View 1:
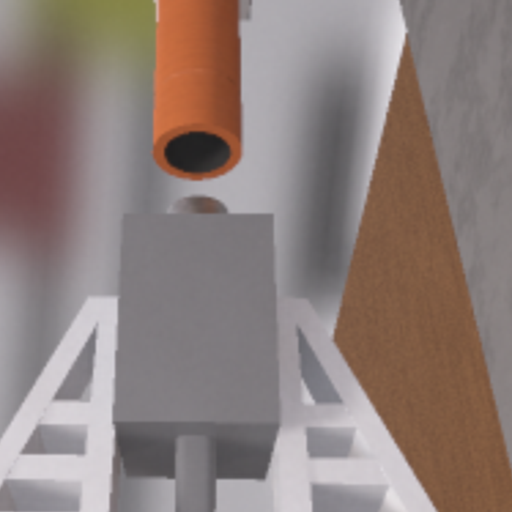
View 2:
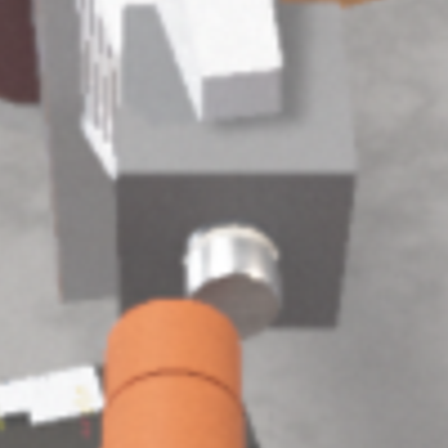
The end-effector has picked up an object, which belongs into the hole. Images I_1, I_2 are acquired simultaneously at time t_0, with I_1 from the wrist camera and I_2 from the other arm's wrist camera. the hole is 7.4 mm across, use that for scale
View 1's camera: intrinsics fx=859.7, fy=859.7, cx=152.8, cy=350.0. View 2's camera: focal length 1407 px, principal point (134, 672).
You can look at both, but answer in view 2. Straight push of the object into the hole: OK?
Not yet. Shift the object 4 mm left. Then guide it straight in.
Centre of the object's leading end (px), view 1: (197, 213)
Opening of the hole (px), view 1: (197, 153)
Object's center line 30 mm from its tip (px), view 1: (195, 470)
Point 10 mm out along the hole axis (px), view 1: (196, 230)
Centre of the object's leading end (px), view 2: (233, 307)
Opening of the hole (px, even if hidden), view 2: (173, 351)
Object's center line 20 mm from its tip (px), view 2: (228, 144)
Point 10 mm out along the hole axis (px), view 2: (174, 261)
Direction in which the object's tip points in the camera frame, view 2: [-0.02, 0.83, -0.56]
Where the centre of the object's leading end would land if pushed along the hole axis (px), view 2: (234, 352)
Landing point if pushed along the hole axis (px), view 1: (198, 177)
